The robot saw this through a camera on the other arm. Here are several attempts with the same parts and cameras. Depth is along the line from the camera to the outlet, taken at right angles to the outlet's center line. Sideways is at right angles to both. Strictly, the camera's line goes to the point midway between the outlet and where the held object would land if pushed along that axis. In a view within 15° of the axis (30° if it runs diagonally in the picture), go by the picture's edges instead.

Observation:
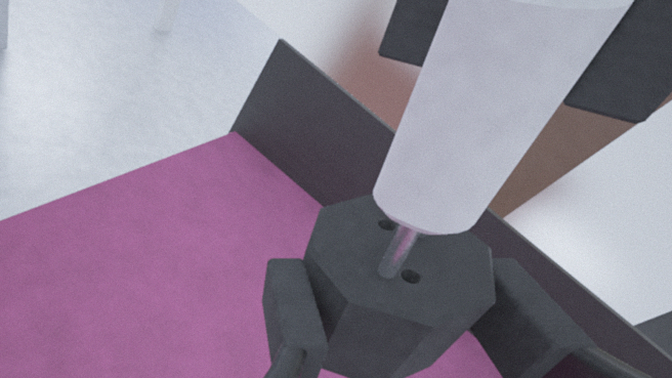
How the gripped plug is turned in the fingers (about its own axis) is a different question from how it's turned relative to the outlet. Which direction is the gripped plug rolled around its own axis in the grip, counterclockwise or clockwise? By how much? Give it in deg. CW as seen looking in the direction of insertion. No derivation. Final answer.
0 degrees
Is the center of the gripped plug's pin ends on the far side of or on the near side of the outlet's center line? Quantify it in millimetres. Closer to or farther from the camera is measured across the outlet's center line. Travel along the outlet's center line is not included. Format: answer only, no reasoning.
Near side, 1 mm
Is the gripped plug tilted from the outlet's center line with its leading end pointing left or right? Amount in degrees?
Right, 1 degree
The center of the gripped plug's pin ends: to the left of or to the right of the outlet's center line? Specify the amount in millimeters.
Right, 1 mm
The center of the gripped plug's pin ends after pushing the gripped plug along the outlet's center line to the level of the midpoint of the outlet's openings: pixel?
(401, 253)

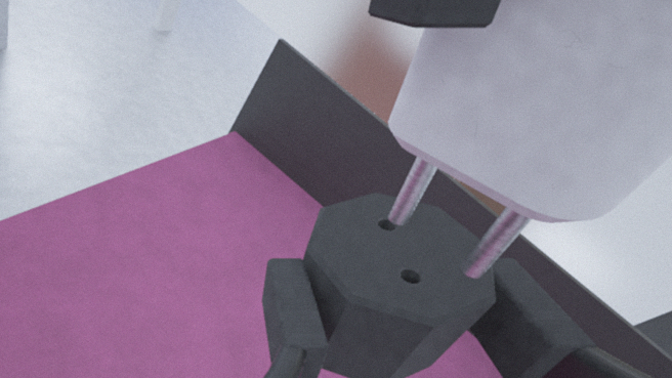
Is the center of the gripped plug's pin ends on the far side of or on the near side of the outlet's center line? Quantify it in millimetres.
Near side, 8 mm
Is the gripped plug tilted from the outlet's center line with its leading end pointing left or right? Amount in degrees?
0 degrees
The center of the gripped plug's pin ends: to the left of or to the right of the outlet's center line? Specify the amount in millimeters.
Right, 6 mm
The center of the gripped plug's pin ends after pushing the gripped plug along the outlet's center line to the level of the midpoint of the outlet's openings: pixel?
(410, 276)

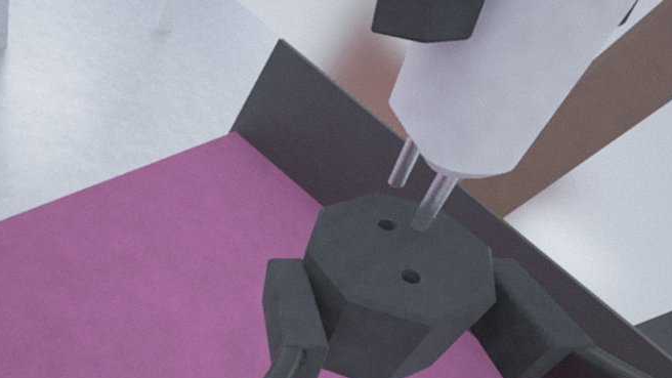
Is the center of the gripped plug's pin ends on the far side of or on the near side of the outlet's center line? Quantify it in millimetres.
Far side, 15 mm
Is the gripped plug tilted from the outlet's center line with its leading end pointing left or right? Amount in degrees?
0 degrees
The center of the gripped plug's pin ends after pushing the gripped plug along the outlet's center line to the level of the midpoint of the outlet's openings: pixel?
(401, 213)

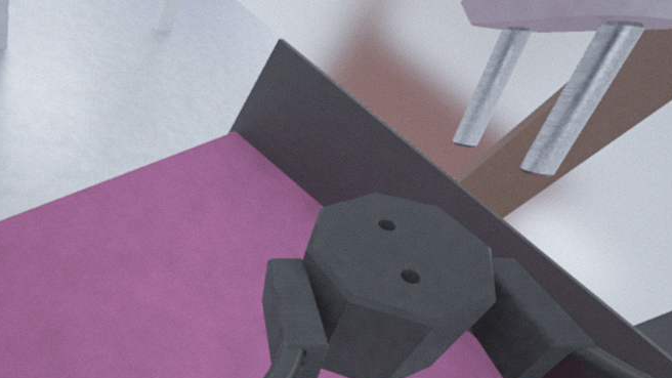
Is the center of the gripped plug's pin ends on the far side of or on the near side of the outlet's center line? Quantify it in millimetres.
Near side, 7 mm
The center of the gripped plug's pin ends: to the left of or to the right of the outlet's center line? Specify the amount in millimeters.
Right, 7 mm
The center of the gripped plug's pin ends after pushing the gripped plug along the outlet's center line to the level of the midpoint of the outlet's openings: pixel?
(415, 276)

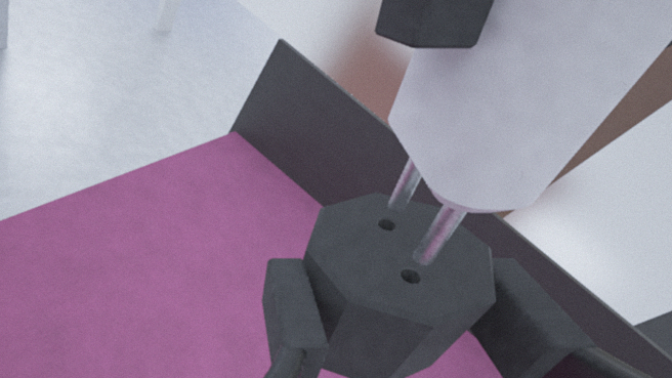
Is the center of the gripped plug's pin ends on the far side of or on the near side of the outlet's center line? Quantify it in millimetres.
0 mm
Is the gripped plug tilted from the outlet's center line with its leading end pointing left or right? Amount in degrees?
0 degrees
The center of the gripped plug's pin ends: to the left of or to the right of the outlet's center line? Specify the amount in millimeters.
0 mm
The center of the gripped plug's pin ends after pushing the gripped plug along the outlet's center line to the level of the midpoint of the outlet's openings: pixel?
(398, 248)
